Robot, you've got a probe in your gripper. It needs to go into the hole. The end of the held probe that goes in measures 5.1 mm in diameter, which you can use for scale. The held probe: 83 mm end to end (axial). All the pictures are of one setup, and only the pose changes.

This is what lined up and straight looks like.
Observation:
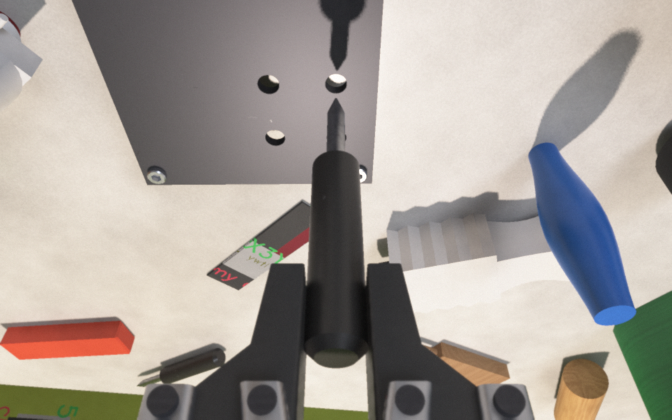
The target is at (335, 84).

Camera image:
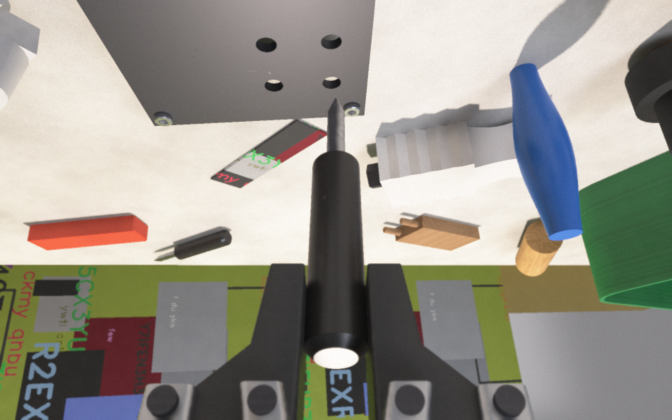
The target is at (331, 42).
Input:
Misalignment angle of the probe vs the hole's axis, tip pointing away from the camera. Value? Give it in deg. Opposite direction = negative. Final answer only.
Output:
+20
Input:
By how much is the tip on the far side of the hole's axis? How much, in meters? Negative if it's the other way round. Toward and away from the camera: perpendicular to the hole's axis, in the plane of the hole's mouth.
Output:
-0.0028
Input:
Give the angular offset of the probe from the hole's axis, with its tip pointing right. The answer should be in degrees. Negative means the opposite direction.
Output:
+2

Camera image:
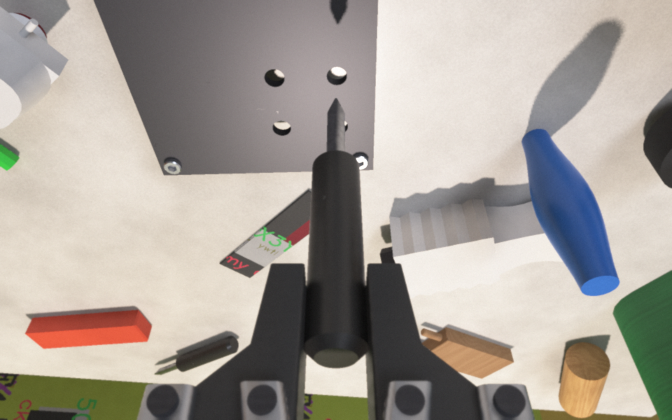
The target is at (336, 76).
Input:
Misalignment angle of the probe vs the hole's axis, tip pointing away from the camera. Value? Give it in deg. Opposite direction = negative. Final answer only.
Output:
0
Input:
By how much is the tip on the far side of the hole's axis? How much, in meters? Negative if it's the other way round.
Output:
-0.0051
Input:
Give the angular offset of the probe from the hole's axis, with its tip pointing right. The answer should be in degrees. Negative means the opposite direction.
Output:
0

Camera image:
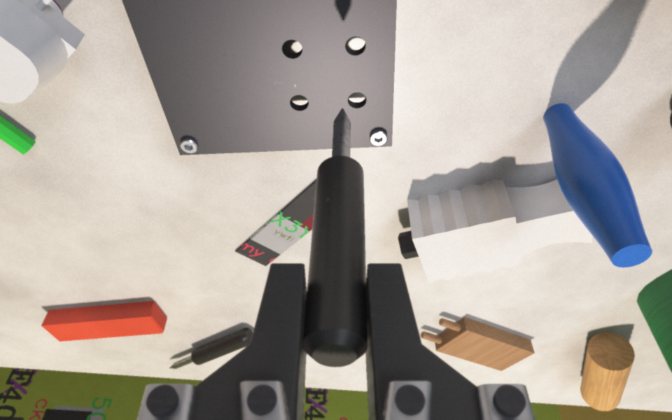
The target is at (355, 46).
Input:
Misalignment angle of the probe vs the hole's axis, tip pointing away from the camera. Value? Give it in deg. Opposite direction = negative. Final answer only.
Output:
+3
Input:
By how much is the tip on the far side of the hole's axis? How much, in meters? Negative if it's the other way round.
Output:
+0.0072
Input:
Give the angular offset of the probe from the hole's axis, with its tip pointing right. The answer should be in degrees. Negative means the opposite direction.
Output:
+1

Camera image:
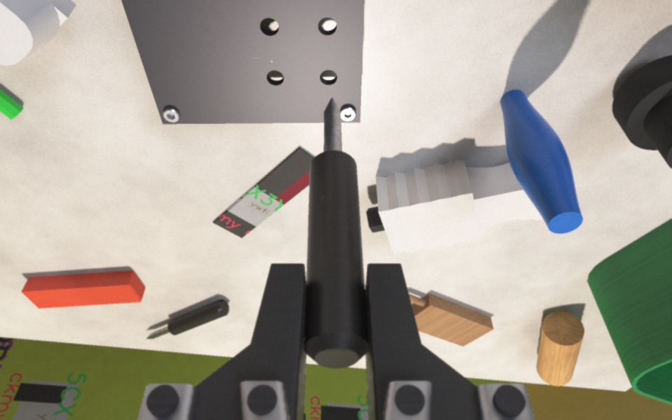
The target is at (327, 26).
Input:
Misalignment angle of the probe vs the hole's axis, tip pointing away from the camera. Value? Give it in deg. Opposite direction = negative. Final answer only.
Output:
0
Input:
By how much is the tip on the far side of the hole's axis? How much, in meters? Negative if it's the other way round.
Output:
+0.0002
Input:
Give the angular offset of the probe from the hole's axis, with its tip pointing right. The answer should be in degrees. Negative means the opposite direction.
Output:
-1

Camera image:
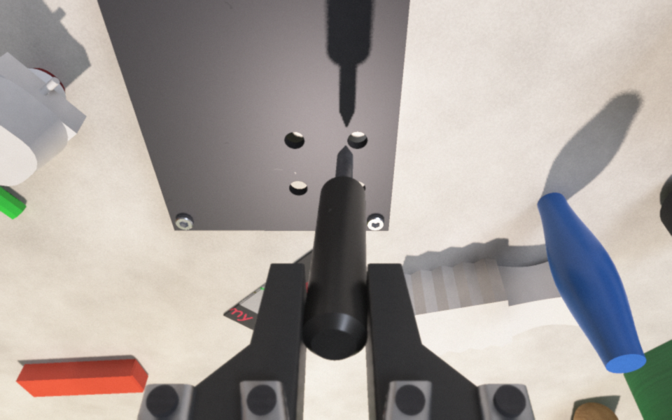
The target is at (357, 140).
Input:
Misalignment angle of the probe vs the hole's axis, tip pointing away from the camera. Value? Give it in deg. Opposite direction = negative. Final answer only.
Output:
+10
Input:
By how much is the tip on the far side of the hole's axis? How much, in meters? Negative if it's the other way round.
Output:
-0.0020
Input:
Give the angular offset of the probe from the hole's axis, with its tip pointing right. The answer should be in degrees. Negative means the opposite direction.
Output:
+1

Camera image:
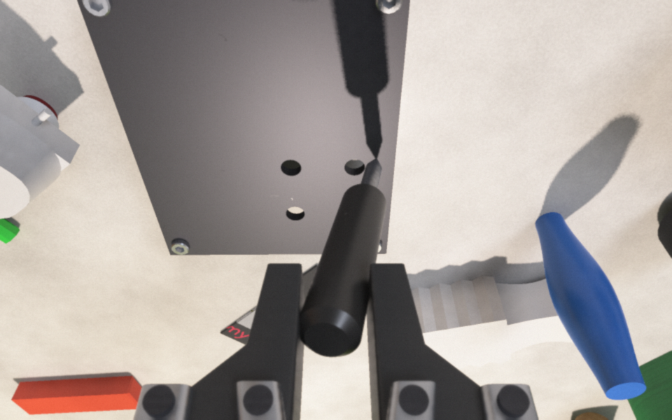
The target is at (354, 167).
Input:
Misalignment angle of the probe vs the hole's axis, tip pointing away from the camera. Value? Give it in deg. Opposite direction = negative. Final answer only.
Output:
+15
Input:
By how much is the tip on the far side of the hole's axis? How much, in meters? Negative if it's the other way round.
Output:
-0.0030
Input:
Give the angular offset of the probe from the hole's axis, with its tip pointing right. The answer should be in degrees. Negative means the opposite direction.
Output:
+9
